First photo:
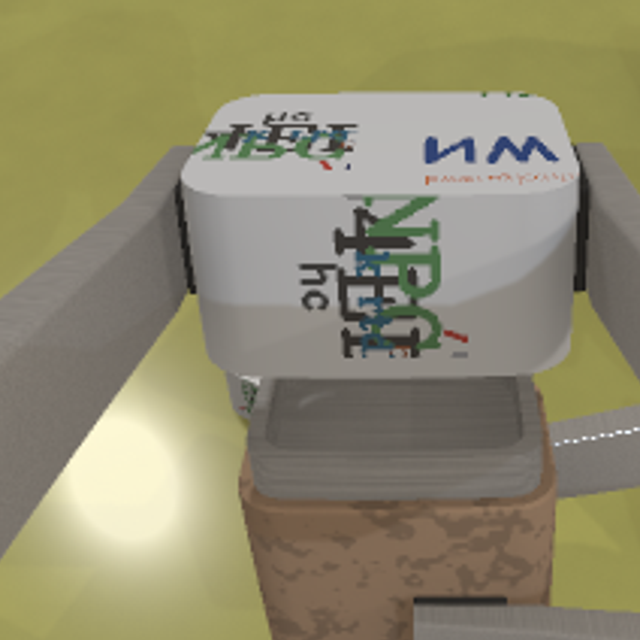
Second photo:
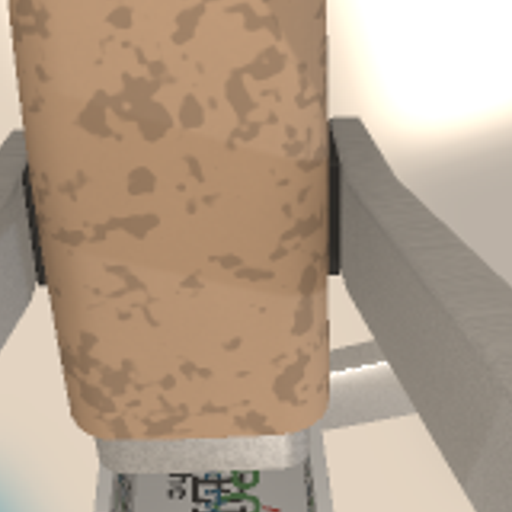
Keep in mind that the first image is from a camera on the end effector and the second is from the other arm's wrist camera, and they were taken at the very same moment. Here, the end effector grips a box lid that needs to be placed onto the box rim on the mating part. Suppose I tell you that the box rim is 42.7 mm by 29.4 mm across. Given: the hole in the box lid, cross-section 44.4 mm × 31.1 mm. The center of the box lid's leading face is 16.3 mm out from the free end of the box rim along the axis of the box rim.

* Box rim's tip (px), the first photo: (395, 395)
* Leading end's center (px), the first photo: (389, 305)
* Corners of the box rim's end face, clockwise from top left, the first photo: (270, 341), (526, 339), (546, 454), (241, 456)
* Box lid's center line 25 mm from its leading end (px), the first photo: (382, 144)
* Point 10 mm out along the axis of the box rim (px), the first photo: (391, 341)
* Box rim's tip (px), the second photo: (204, 373)
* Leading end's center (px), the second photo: (211, 450)
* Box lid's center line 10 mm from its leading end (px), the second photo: (216, 492)
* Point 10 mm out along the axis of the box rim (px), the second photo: (208, 422)
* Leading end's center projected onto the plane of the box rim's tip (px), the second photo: (204, 373)
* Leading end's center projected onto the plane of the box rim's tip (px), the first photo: (395, 395)
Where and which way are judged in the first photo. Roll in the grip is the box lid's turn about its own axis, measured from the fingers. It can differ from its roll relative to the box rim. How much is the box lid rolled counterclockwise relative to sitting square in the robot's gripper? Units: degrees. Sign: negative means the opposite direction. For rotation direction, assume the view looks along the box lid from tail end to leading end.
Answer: 0
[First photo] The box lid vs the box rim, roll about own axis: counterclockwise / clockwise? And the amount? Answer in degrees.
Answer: 0°
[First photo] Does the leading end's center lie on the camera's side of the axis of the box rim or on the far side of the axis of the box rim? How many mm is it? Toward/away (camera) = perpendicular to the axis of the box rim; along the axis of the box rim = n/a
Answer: 0.0 mm
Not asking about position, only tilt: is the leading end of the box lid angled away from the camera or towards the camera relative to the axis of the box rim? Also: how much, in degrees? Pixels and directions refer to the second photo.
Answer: 0°
